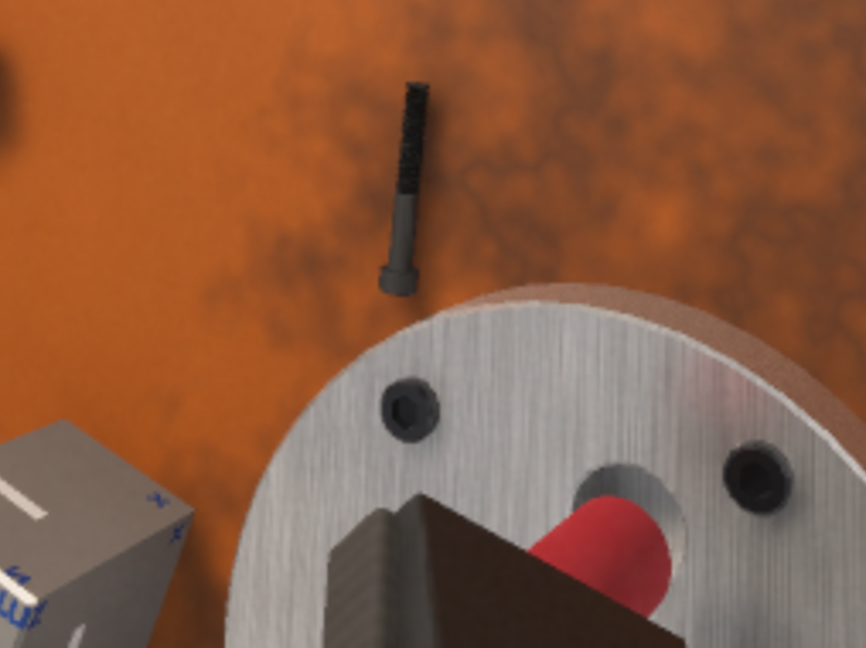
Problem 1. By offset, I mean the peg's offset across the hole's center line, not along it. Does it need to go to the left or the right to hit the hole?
left

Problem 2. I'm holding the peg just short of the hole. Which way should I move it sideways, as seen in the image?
Left.

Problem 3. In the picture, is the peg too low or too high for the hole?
It's too high in the picture.
